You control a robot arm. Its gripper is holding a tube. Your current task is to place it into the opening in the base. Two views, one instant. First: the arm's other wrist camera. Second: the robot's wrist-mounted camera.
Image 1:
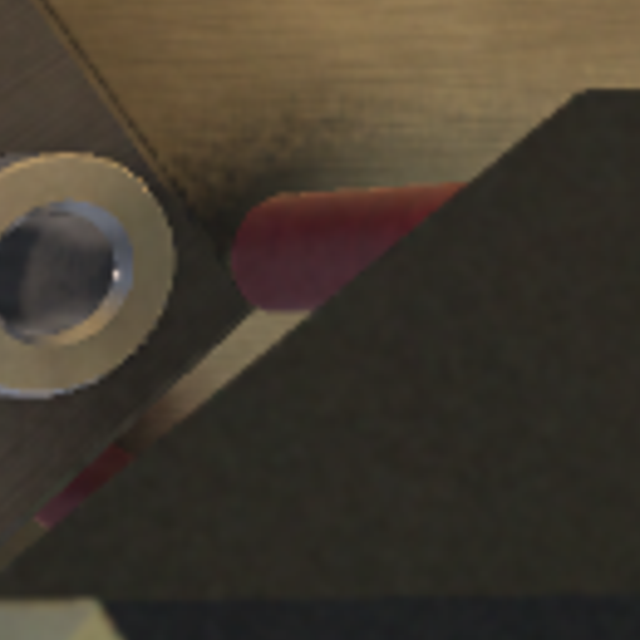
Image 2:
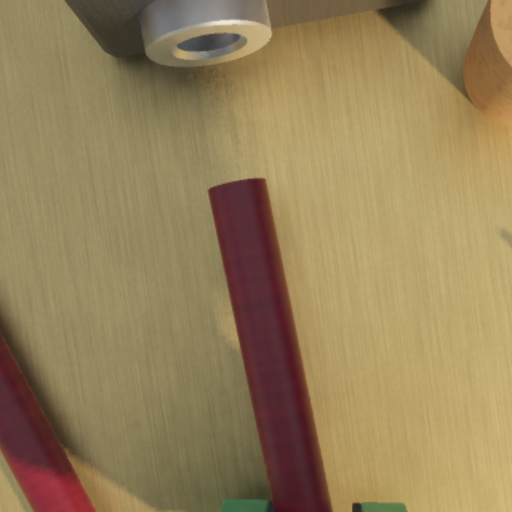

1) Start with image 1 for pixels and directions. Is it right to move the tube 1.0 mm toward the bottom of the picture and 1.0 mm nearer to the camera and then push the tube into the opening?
Yes. It's already straight, so go ahead.
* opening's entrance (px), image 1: (62, 273)
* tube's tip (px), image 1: (286, 253)
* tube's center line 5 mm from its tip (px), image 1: (338, 250)
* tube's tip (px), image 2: (236, 184)
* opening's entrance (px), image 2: (209, 46)
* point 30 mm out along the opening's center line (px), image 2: (245, 239)
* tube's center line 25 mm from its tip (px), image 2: (268, 341)
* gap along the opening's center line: 21.2 mm
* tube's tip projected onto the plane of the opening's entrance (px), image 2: (211, 49)
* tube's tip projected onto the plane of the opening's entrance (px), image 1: (76, 260)

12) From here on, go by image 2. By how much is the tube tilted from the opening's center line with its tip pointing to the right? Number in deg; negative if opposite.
-1.0

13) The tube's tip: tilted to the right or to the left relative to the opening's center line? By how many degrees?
1.0° left
